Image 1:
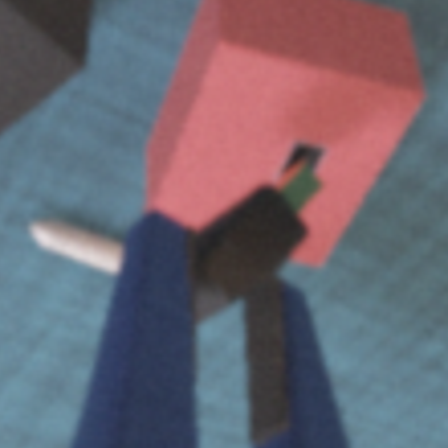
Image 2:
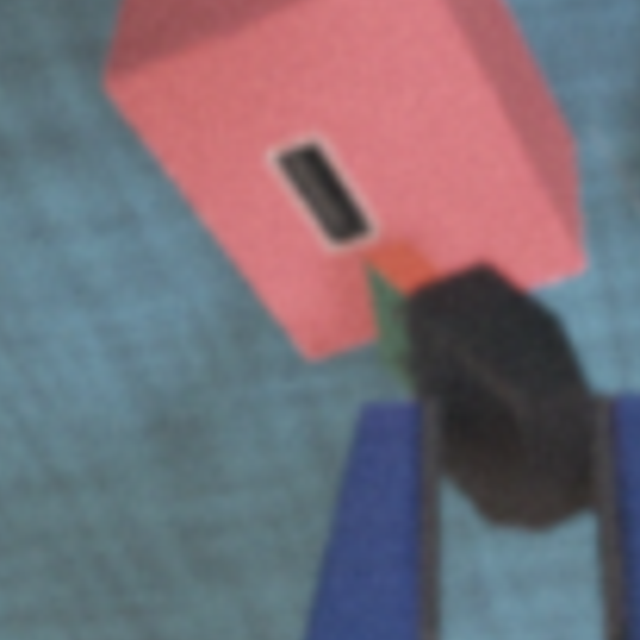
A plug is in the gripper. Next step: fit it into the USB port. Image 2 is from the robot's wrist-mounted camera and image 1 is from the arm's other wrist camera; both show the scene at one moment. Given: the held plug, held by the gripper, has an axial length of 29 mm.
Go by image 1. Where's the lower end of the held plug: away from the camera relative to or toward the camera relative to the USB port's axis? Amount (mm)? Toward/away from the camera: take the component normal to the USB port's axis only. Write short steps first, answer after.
Image 1: tip at [288, 191], USB port at [295, 174]
Image 2: tip at [391, 301], USB port at [325, 195]
Let g be the gap along the axis, d the offset away from image 1's camera, and s the offset to the right in image 1
s ≈ -1.4 mm
In image 1 it looks 2.2 mm out along the axis: 0.69 g + 0.72 d = 2.2
In image 2 it looks 9.0 mm out along the axis: 0.65 g - 0.41 d + 0.64 s = 9.0
Solving: g = 10.7 mm, d = -7.2 mm
Final answer: Toward, 7.2 mm

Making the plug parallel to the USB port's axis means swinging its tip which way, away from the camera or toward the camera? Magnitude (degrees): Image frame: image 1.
Toward, 16°

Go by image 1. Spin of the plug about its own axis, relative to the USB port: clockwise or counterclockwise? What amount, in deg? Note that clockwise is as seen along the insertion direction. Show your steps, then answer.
Across its tip, its midline runs from [278, 178] to [298, 203]
Matched to the USB port, that would run from [275, 182] to [301, 200]
So it's rolled about 22° clockwise
Final answer: Clockwise, 22°

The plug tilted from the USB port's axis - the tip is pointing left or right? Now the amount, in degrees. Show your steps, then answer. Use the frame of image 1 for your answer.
Tip at [288, 191]
20 mm back along its center line: [219, 264]
If it were straight, that would be at [298, 300]
The difference has a component of 74.4 px left
At about 7.73 px/mm, that's 74.4 / 7.73 = 9.6 mm
Its rear end leans asin(9.6 / 20) = 29° that way, so its tip points right
Final answer: Right, 29°

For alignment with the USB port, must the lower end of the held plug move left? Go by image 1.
No
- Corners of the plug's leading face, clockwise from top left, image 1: [252, 197], [306, 159], [326, 184], [271, 221]
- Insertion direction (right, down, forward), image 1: [-0.02, -0.77, 0.64]
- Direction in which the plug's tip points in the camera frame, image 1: [0.49, -0.54, 0.68]
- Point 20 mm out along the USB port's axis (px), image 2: [313, 347]
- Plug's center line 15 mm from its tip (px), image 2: [473, 377]
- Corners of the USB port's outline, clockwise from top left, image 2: [269, 155], [317, 137], [378, 232], [332, 248]
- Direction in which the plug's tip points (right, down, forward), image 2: [-0.51, -0.50, 0.69]
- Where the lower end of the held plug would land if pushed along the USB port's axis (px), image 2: [394, 223]
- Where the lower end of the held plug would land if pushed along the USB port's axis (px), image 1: [283, 140]

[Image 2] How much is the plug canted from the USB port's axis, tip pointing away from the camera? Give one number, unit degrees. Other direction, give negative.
17

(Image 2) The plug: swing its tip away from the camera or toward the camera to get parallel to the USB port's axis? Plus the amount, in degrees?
Toward, 17°

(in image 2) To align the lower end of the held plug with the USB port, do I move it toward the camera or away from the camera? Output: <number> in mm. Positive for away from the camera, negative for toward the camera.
-2.9

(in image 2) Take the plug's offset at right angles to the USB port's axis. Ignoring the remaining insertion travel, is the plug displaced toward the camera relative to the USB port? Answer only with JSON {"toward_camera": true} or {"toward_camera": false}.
{"toward_camera": false}
